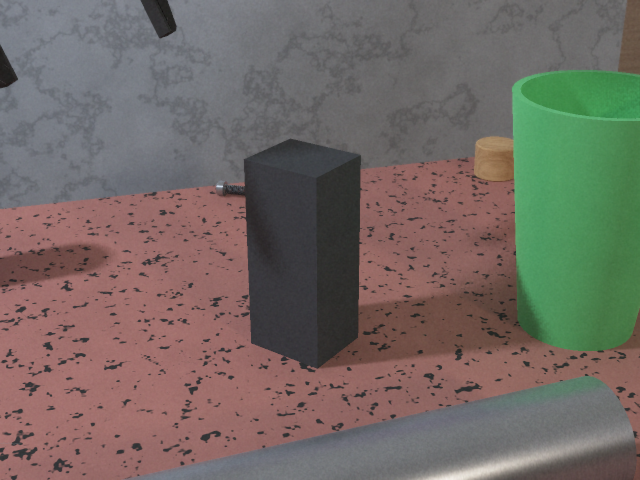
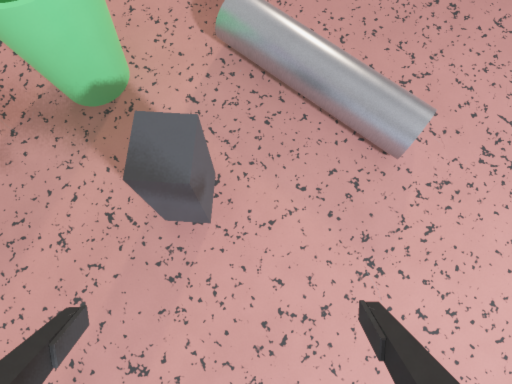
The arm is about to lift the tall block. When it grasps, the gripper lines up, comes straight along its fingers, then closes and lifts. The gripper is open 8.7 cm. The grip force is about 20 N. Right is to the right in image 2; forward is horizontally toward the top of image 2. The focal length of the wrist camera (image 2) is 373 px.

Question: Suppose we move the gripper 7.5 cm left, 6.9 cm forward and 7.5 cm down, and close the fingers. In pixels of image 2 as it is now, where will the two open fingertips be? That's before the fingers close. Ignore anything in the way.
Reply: (28, 184) and (182, 182)

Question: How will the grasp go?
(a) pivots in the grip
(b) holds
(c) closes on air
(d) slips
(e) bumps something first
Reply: e
